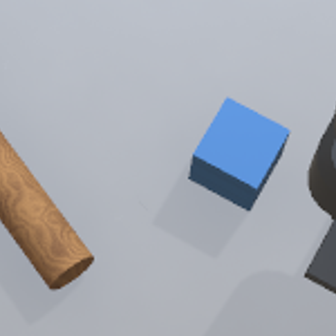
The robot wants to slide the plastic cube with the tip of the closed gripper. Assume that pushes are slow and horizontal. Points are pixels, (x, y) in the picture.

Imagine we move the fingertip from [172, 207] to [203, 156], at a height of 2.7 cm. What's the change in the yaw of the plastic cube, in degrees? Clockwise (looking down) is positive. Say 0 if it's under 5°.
23
